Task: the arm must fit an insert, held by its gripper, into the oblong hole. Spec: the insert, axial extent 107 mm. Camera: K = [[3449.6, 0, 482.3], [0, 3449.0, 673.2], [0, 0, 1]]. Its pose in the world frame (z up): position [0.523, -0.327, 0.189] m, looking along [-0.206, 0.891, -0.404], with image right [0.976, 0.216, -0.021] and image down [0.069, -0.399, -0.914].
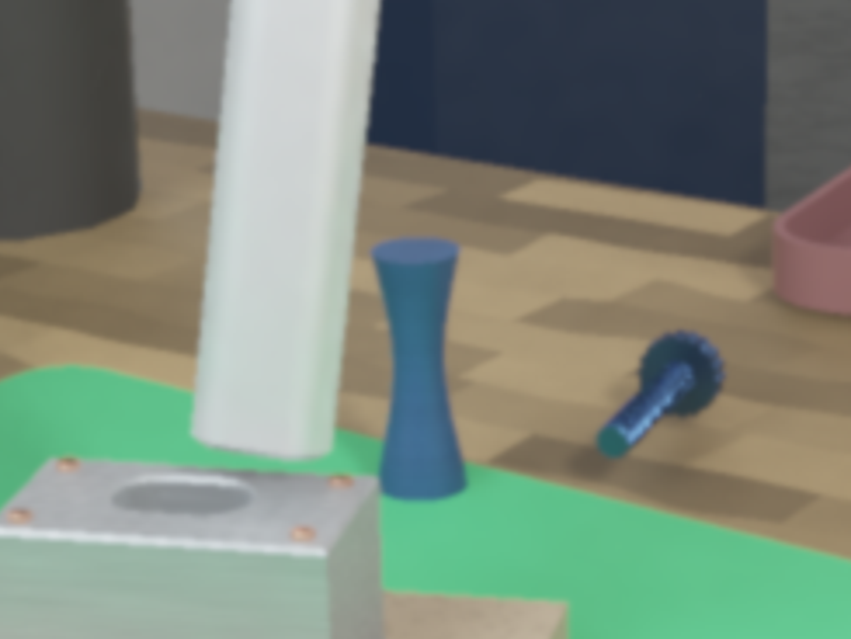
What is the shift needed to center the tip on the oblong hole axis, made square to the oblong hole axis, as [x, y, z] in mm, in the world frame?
[-11.5, -11.7, 0.0]
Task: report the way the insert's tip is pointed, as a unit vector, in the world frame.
[-0.11, -0.13, -0.98]
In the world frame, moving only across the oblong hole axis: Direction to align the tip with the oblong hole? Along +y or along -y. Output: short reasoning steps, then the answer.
Move right ≈ -14.5 mm, along [0.95, 0.30, 0.00]
Move to the far side ≈ -7.6 mm, along [-0.30, 0.95, 0.00]
y: -14.5 × 0.3 + -7.6 × 0.95 = -11.6 mm
Final answer: -y
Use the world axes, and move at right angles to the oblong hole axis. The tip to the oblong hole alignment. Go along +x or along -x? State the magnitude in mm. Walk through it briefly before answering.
Move right ≈ -14.5 mm, along [0.95, 0.30, 0.00]
Move to the far side ≈ -7.6 mm, along [-0.30, 0.95, 0.00]
x: -14.5 × 0.95 + -7.6 × -0.3 = -11.5 mm
Final answer: -x, 11.5 mm
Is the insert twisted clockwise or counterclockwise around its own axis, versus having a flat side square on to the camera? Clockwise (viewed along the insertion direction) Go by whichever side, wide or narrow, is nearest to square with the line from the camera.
clockwise
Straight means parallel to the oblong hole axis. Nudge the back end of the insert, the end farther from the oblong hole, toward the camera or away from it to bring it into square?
Toward the camera
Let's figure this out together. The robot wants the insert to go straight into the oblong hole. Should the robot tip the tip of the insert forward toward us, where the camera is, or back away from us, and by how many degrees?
Back away from us, 6 degrees.
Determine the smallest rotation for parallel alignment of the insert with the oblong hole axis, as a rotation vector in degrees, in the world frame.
[8, -6, 0]
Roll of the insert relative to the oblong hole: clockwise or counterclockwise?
counterclockwise
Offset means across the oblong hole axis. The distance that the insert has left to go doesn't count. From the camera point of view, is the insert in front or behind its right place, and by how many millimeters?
Behind, 7.6 mm
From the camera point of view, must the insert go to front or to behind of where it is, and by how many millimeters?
To front, 7.6 mm
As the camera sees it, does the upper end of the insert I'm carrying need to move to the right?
No
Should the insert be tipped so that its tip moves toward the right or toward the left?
Its tip should move toward the right.
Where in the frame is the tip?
(261, 446)
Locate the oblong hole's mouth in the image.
(181, 494)
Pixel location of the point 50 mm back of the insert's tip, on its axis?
(288, 168)
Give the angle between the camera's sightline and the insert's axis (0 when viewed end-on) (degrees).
76°
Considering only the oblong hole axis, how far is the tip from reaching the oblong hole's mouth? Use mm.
5.5 mm
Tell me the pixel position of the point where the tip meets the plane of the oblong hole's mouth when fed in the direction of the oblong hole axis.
(262, 475)
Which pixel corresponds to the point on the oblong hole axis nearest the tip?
(179, 465)
